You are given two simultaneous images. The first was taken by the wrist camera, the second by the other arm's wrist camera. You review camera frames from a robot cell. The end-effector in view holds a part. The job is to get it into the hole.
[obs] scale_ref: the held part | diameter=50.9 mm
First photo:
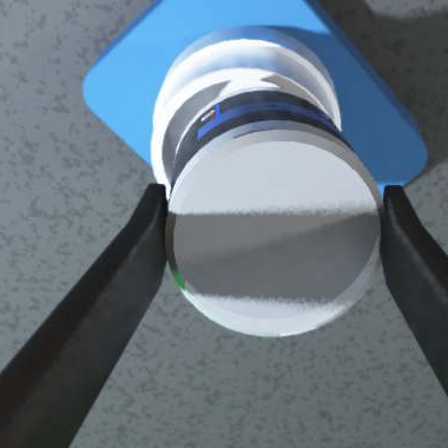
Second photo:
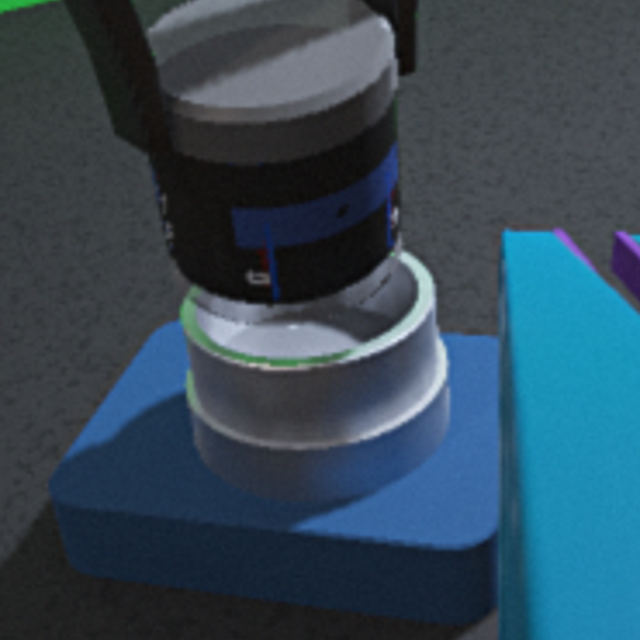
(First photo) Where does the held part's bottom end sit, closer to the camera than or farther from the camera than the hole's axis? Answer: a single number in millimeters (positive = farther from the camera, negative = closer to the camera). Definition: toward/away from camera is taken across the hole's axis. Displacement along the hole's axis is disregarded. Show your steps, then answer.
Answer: The first photo: leading end at [261, 171], hole at [244, 158]
The second photo: leading end at [287, 253], hole at [306, 295]
Let g be the gap along the axis, d the offset away from the first photo's camera, and s the offset to the right in the first photo
s ≈ 5.1 mm
In the first photo it looks 3.3 mm out along the axis: 0.45 g + 0.89 d - 0.02 s = 3.3
In the second photo it looks 9.6 mm out along the axis: 0.86 g + 0.45 d - 0.22 s = 9.6
Solving: g = 14.2 mm, d = -3.4 mm
Final answer: -3.4

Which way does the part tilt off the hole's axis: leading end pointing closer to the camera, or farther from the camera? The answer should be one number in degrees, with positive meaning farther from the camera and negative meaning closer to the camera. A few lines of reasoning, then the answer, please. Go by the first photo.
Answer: If it were straight, the part would be seen about 28° from end-on
It's seen about 18° from end-on
Its back end leans 28 - 18 = 10° closer to the camera, so its leading end points farther from the camera
Final answer: +10
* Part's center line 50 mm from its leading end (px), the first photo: [276, 237]
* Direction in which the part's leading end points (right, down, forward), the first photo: [-0.07, -0.38, 0.92]
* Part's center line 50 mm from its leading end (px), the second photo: [262, 55]
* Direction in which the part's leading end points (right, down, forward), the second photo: [0.09, 0.76, 0.65]
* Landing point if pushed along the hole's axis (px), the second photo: [294, 308]
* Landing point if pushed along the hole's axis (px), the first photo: [261, 150]

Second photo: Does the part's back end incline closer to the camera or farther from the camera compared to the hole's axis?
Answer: Closer

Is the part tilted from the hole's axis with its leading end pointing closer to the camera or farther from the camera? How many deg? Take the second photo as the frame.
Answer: Farther, 12°
